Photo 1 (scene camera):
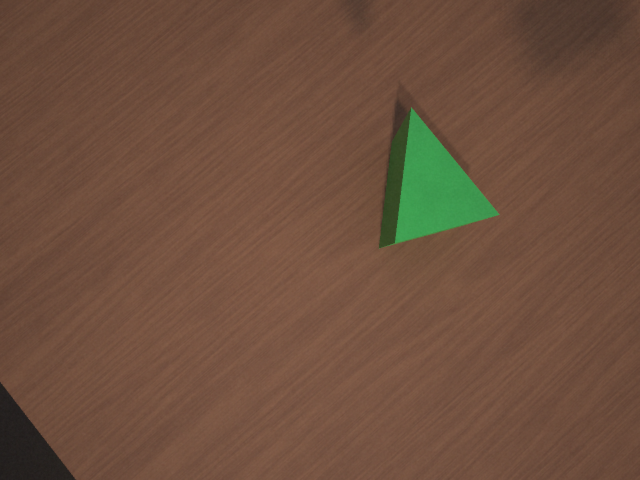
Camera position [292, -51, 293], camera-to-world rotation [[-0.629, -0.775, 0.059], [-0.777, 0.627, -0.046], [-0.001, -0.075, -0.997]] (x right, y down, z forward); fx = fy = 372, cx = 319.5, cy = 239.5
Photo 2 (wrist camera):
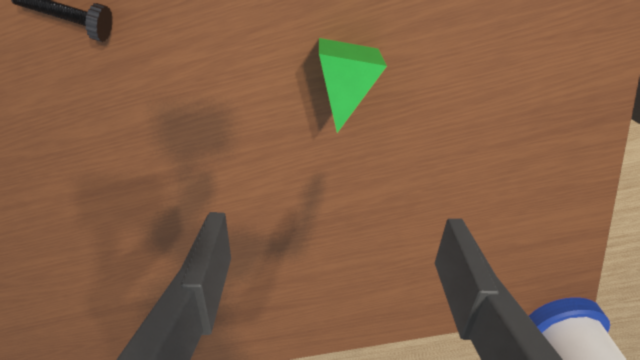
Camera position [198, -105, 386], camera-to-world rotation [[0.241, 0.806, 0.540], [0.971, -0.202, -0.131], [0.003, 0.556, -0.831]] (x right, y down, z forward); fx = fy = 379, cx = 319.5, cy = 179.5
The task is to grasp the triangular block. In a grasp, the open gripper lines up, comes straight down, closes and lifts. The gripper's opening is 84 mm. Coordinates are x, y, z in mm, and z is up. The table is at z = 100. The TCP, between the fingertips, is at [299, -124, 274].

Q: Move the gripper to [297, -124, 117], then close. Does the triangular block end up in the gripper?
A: Yes.
